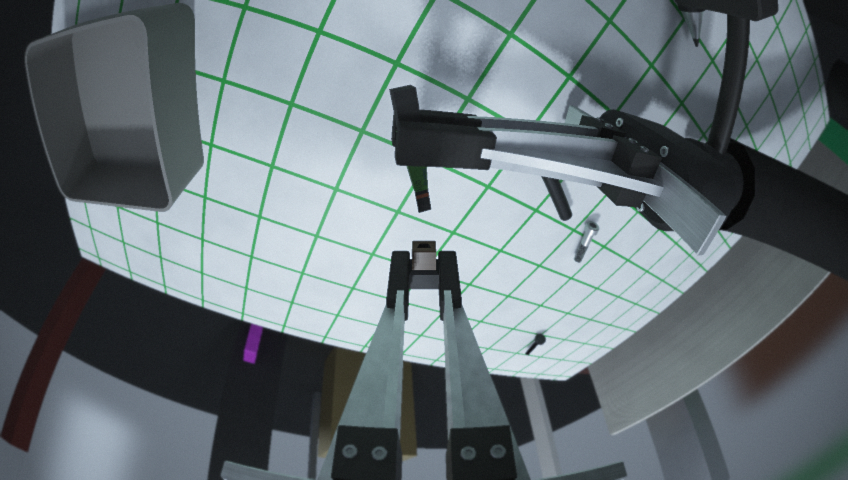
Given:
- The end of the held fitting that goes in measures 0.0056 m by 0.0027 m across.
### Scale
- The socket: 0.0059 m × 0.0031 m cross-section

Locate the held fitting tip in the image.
[424, 209]
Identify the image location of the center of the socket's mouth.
[423, 245]
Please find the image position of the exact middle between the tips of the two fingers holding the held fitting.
[394, 134]
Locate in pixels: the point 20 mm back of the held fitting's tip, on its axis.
[416, 165]
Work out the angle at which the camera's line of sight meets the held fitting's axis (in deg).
58.7 degrees
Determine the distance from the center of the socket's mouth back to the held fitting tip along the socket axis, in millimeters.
17.7 mm
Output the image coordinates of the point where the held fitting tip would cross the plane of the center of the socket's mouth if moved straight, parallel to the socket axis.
[424, 243]
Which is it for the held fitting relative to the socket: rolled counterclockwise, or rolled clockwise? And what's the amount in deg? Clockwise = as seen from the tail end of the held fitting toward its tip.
Can't tell exactly from this view: somewhere between 3.0 degrees clockwise and 26.0 degrees counterclockwise. I'd look again from closer, or from another side.
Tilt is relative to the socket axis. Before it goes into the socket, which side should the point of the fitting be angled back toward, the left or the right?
It should be angled back toward the left.
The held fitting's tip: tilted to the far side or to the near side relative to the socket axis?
near side
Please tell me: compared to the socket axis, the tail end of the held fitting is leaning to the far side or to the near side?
far side
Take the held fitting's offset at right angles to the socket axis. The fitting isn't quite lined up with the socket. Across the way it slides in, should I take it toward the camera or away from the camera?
toward
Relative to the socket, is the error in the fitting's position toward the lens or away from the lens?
Away from the lens
